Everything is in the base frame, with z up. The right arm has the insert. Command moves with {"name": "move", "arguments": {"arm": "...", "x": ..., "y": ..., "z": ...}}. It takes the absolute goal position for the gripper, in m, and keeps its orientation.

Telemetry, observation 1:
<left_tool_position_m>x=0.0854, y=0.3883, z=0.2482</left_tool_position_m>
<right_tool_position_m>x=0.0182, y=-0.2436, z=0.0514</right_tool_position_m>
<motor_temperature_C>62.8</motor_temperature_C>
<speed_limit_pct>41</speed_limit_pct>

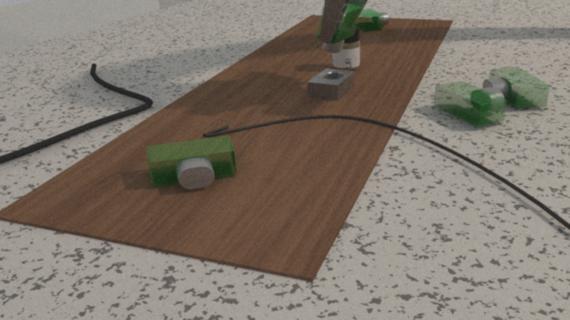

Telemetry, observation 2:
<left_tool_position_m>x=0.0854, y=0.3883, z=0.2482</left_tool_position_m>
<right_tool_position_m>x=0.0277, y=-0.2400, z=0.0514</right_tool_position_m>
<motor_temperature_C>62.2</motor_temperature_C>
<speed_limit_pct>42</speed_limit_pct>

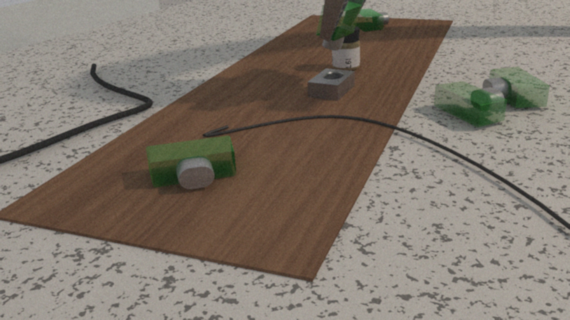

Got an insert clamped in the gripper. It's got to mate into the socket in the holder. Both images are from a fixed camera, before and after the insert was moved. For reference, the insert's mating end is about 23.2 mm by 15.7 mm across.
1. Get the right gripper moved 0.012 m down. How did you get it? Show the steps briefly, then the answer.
Now at x=0.0277, y=-0.2400, z=0.0514
Move by x=0.0000, y=0.0000, z=-0.0120
x: 0.0277 + 0.0000 = 0.0277
y: -0.2400 + 0.0000 = -0.2400
z: 0.0514 - 0.0120 = 0.0394
=> {"name": "move", "arguments": {"arm": "right", "x": 0.0277, "y": -0.2400, "z": 0.0394}}
